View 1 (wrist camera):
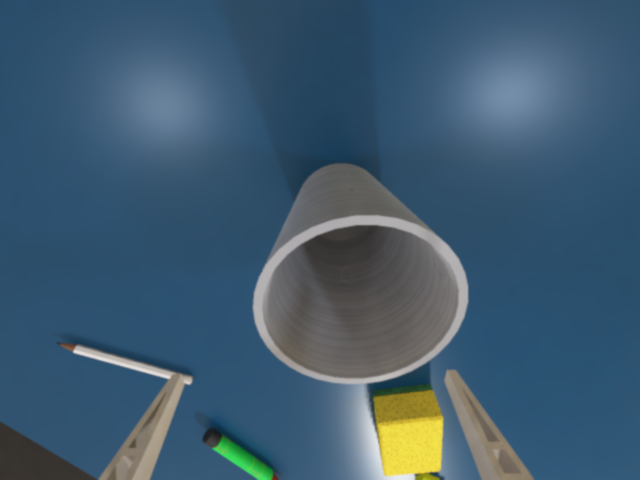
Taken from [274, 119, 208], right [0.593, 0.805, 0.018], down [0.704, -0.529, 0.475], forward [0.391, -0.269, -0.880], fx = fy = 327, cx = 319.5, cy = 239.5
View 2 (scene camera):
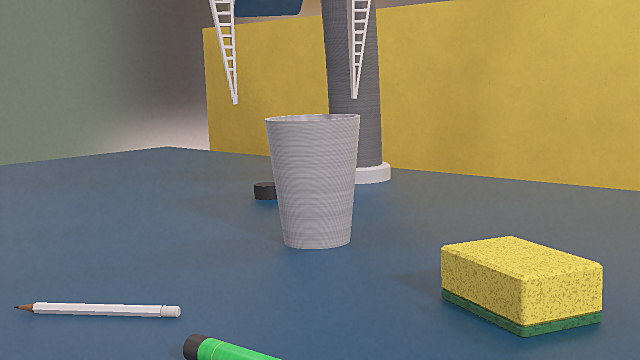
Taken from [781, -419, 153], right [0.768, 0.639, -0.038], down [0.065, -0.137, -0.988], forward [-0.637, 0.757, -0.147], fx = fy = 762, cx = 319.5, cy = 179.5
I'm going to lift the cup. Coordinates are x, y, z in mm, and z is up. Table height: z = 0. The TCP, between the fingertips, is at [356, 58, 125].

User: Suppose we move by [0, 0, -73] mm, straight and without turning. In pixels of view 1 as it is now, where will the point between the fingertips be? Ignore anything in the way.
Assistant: [314, 269]

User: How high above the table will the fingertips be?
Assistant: 52 mm

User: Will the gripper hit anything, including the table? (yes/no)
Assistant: yes
